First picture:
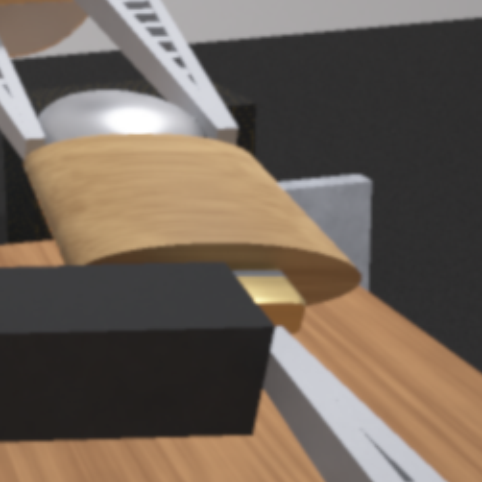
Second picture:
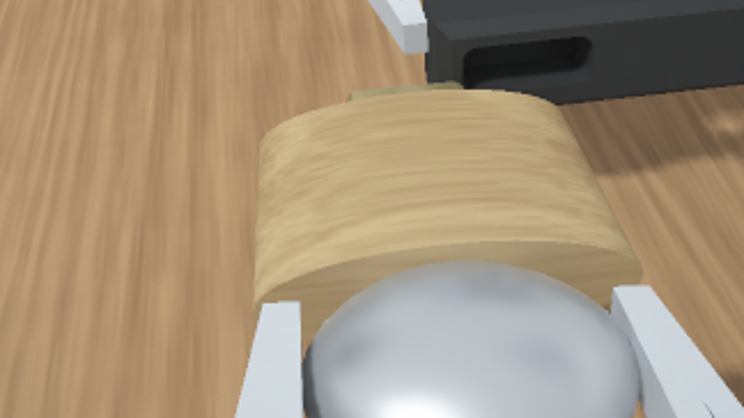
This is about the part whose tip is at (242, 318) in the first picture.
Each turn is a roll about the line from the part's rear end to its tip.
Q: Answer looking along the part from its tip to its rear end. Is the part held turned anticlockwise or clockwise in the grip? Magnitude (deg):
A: clockwise, 4°
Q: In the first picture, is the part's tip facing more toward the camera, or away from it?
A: toward
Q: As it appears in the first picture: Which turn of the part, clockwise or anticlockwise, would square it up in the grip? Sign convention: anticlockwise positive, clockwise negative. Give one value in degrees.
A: 4
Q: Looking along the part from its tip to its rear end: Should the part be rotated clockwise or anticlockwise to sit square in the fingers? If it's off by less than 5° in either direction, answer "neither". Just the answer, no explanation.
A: neither
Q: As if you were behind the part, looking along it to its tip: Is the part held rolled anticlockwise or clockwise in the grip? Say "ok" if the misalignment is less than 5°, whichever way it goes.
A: ok
